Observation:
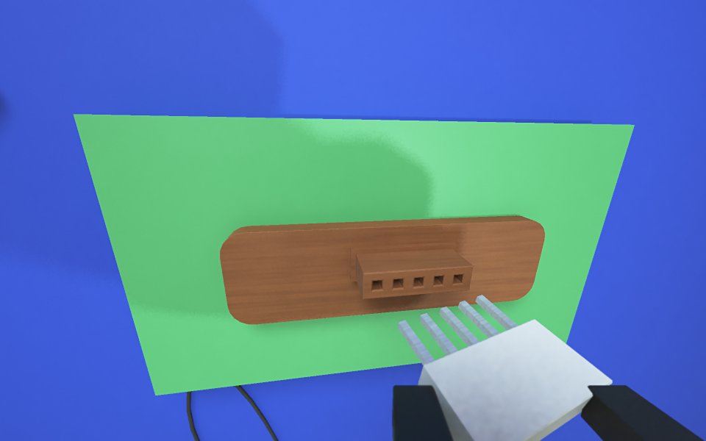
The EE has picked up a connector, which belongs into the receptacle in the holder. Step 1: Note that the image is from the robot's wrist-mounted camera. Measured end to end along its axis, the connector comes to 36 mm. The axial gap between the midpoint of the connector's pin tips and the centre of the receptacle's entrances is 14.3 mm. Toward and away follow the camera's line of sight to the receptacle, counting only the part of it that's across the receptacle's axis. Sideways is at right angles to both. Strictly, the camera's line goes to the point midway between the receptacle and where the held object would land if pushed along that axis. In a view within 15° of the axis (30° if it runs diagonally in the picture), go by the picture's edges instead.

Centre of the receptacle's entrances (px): (419, 282)
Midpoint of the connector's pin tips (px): (442, 310)
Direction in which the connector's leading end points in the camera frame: [-0.39, -0.45, 0.80]
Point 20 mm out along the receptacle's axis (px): (444, 317)
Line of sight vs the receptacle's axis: 38.1°
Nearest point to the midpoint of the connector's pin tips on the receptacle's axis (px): (436, 305)
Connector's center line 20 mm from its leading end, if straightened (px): (479, 358)
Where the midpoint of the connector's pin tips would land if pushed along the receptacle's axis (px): (424, 286)

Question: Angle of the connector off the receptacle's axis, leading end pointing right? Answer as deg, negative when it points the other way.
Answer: -5.4

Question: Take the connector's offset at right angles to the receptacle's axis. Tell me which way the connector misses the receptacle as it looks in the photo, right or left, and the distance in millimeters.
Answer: Right, 1 millimeter

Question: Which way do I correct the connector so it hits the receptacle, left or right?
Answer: left

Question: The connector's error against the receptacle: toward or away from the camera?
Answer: Away

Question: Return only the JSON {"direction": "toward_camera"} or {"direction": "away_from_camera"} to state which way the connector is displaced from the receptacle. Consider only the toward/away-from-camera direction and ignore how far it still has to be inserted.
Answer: {"direction": "away_from_camera"}

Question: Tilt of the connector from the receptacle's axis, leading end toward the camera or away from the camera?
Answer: Toward
